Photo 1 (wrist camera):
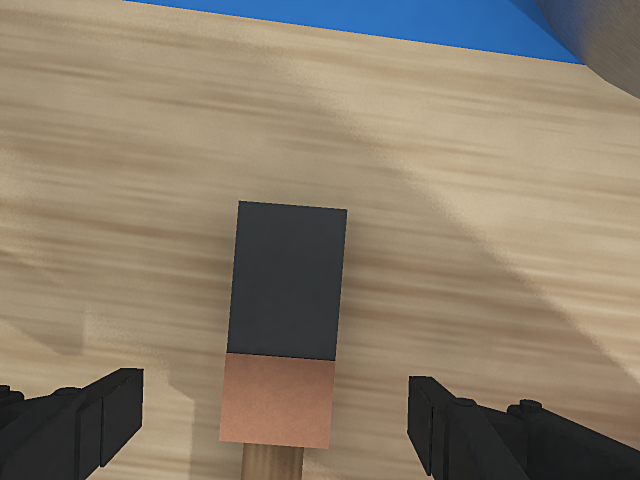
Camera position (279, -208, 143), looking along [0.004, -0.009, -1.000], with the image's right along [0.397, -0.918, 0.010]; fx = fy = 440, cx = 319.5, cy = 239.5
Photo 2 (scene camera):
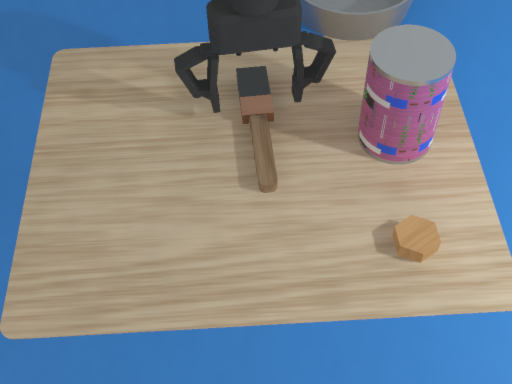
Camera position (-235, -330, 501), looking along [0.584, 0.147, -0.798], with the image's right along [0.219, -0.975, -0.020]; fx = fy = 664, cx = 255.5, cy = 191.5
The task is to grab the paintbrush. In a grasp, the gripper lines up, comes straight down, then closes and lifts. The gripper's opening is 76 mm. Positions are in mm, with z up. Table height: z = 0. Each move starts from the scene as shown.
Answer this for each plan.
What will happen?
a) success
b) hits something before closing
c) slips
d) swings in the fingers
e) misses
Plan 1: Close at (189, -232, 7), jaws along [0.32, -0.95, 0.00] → a
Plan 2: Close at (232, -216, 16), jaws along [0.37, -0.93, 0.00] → e
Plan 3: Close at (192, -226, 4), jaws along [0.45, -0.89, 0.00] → a
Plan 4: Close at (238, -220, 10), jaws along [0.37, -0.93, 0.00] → a
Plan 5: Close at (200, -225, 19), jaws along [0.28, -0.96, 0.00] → e
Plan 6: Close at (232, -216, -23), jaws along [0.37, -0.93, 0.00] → b
